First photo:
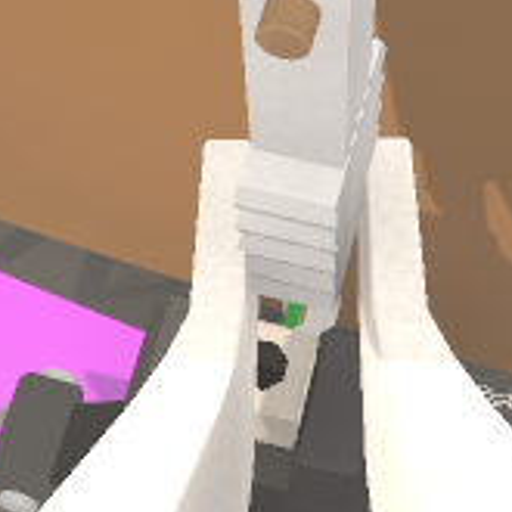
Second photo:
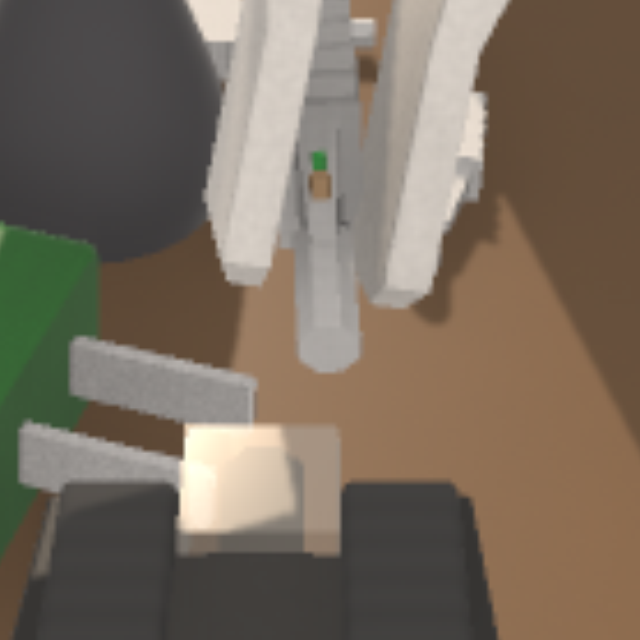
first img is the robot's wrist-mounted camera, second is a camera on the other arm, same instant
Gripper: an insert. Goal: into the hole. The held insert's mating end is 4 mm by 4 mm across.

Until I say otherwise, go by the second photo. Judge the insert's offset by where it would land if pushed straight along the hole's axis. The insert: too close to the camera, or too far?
Too far
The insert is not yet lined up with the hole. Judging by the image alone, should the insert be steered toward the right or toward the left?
Toward the left
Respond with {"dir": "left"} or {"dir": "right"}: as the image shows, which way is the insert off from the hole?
{"dir": "right"}
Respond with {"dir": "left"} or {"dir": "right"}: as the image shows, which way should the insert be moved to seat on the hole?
{"dir": "left"}
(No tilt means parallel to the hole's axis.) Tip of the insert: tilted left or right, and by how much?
Right by 2°
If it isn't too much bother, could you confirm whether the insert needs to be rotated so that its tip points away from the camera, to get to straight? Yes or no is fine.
No
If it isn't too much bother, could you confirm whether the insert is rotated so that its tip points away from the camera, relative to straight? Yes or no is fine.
Yes
